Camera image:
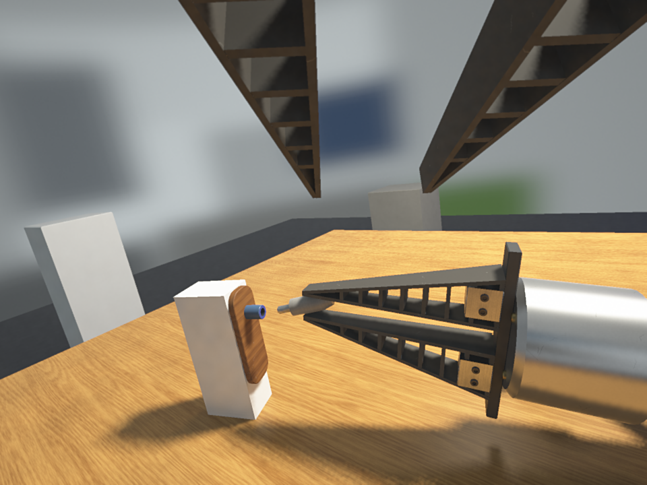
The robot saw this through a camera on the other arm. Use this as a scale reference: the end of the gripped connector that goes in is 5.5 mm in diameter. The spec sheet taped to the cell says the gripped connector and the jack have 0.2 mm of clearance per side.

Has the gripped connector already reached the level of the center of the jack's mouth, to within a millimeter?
No
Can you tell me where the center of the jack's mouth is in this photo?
(262, 312)
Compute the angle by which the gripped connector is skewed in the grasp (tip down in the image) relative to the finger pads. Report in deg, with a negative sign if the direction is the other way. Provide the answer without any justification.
16.9
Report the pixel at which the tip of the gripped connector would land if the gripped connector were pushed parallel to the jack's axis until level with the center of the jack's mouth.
(263, 310)
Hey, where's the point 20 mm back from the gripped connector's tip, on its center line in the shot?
(304, 304)
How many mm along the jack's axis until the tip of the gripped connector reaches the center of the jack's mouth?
12.0 mm
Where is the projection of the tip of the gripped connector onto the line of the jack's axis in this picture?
(277, 311)
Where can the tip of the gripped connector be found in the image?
(278, 310)
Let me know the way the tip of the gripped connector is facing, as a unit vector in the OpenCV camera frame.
[-0.93, 0.24, 0.29]
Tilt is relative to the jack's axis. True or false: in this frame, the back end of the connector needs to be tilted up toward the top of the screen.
False
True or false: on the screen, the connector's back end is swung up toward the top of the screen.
True
